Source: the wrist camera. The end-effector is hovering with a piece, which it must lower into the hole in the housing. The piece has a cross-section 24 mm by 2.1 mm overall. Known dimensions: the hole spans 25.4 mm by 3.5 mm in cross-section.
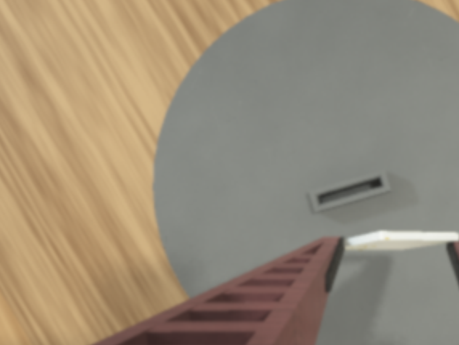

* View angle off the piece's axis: 26 deg

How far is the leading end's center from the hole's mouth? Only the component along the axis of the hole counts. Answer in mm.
Hard to tell when looking along the axis: about 33 to 55 mm. A look from the side would settle it.
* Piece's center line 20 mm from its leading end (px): (399, 240)

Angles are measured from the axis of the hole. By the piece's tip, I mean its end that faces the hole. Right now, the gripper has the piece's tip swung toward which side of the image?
Left

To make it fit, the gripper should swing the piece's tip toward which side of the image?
Right
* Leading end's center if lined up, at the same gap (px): (339, 181)
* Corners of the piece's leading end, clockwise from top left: (332, 242), (401, 243), (402, 249), (332, 249)
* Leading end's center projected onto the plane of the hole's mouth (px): (373, 243)

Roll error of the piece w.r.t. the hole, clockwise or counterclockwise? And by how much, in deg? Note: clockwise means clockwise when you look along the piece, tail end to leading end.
16 deg clockwise
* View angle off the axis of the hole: 7 deg

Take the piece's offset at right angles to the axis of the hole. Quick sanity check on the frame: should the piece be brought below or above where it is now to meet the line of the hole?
Above
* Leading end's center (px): (368, 245)

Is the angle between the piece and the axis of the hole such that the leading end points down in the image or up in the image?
Down

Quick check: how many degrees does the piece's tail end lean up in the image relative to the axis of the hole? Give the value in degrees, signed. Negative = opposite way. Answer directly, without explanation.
6
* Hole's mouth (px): (349, 190)
